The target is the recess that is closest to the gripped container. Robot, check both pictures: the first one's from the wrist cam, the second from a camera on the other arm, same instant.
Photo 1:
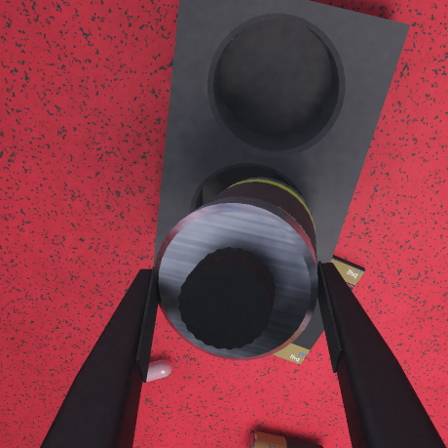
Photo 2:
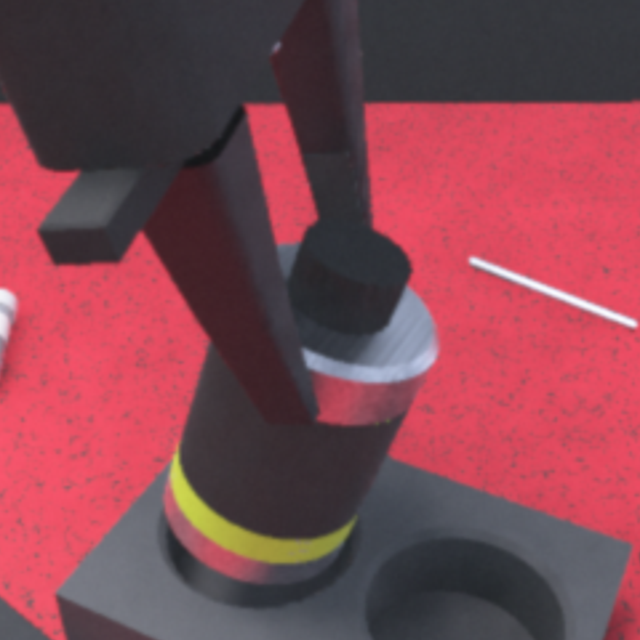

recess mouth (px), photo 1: [248, 219]
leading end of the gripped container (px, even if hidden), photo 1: [261, 230]
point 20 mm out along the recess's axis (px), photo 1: [246, 242]
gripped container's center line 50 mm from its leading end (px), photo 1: [242, 268]
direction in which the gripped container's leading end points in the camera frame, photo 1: [0.11, -0.23, 0.97]
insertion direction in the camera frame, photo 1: [0.02, -0.47, 0.88]
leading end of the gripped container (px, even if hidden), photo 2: [253, 516]
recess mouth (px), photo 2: [260, 526]
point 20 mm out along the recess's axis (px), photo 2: [259, 471]
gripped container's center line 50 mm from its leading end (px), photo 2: [315, 360]
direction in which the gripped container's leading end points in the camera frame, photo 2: [-0.30, 0.71, 0.64]
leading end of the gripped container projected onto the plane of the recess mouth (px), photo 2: [254, 543]
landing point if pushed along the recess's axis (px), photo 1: [261, 219]
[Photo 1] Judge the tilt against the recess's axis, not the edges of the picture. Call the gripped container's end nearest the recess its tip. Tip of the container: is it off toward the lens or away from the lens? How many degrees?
Away from the lens, 14°
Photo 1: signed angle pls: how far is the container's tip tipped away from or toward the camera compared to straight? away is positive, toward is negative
+14°
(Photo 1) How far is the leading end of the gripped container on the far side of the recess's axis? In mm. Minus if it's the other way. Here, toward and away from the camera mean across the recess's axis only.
-0.6
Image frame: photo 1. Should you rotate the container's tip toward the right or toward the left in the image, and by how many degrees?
Toward the left, 6°
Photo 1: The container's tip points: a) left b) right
b
